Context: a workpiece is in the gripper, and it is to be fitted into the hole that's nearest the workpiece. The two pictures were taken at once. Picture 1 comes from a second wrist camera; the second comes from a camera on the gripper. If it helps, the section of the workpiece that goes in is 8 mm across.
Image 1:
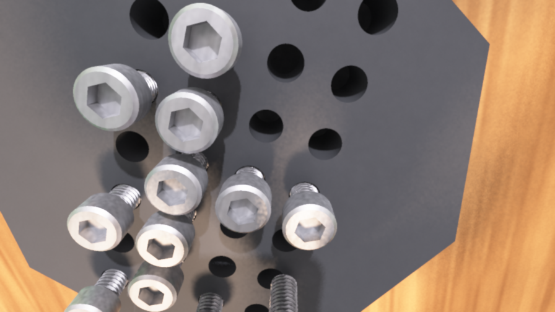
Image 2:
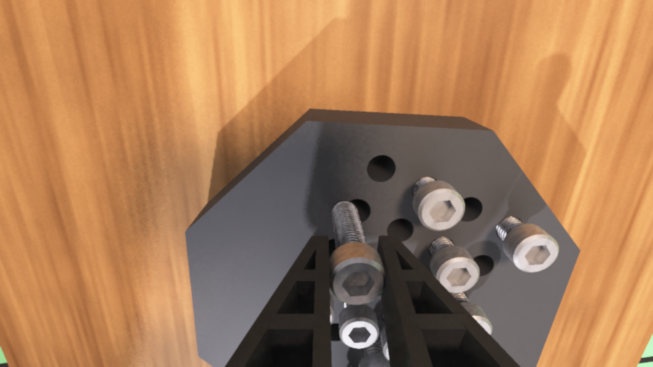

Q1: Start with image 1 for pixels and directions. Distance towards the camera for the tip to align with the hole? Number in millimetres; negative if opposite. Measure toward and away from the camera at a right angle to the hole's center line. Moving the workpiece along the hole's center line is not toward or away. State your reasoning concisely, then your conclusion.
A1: Image 1: tip at [283, 283], hole at [270, 279]
Image 2: tip at [344, 212], hole at [357, 211]
Let g be the gap along the axis, d the offset away from image 1's camera, and s the offset to the right in image 1
s ≈ 4.0 mm
In image 1 it looks 1.1 mm out along the axis: 0.71 g + 0.71 d - 0.02 s = 1.1
In image 2 it looks -0.5 mm out along the axis: 0.44 g - 0.84 d - 0.33 s = -0.5
Solving: g = 1.7 mm, d = -0.1 mm
Final answer: -0.1

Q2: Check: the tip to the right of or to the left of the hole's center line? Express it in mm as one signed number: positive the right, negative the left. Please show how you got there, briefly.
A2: Tip at [283, 283], hole at [270, 279]
Gap along the axis ≈ 1.7 mm
Pushed straight in, it lands at [283, 279]
Its miss has a component of 12.9 px to the right
Scale that way ≈ 3.21 px/mm
Offset = 12.9 / 3.21 = 4.0 mm
Final answer: 4.0

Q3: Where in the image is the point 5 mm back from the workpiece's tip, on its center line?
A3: [283, 296]

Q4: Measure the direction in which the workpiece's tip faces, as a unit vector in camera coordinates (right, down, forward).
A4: [0.04, -0.38, 0.92]

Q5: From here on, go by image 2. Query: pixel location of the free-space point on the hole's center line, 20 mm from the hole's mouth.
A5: [364, 244]

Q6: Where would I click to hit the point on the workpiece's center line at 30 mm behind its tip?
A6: [355, 270]

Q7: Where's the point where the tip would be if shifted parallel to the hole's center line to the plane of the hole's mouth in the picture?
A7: [344, 209]
